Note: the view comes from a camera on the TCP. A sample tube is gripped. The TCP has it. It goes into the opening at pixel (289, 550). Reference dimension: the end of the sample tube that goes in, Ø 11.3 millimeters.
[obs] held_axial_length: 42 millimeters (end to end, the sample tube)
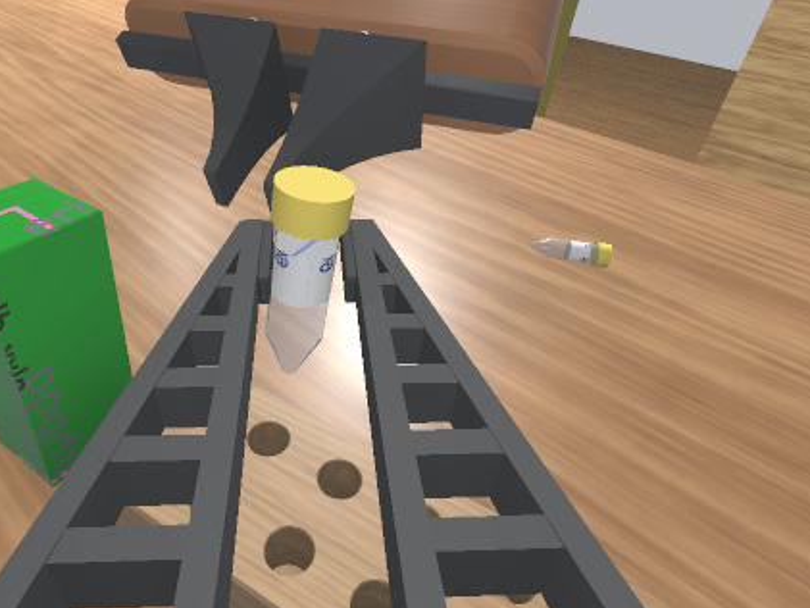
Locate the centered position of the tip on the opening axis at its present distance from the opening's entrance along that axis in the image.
[297, 404]
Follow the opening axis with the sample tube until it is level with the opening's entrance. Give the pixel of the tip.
[282, 515]
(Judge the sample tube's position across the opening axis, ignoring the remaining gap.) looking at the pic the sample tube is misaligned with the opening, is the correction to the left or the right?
to the right
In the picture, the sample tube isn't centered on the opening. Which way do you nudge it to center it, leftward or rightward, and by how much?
Rightward, 2.1 mm
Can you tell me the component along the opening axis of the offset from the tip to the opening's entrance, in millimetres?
52.5
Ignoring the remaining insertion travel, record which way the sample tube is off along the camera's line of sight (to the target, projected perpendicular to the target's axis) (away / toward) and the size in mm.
Away, 9.3 mm
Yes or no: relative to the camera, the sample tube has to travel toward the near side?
Yes
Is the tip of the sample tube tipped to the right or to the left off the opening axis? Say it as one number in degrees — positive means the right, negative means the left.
-4
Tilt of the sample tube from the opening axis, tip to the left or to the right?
left
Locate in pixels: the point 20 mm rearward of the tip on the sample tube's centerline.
[299, 292]
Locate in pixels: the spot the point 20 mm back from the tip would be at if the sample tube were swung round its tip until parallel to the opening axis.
[292, 291]
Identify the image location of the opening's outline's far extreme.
[290, 526]
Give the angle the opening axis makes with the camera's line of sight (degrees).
29
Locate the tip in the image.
[288, 369]
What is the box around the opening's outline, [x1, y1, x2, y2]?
[264, 526, 314, 575]
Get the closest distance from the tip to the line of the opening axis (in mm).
9.6
